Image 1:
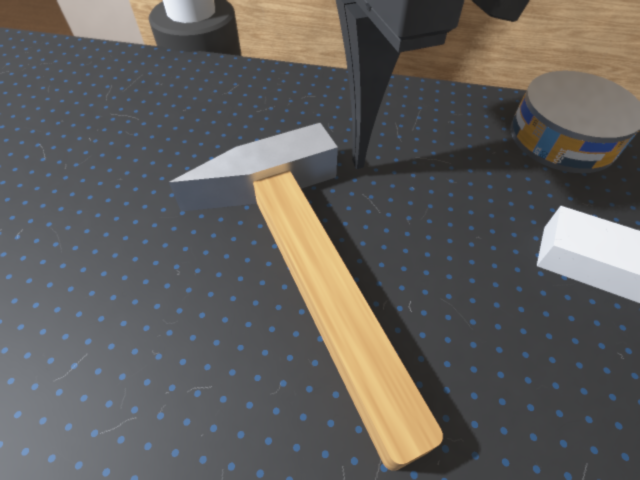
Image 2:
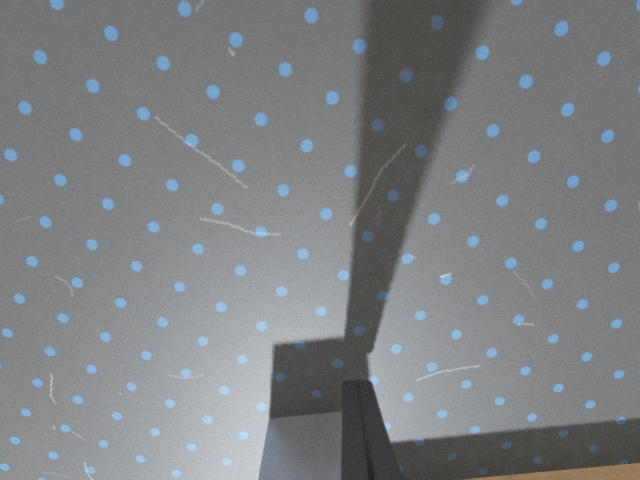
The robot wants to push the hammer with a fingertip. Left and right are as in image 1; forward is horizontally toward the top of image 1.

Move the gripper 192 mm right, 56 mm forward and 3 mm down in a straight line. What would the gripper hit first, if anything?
The can
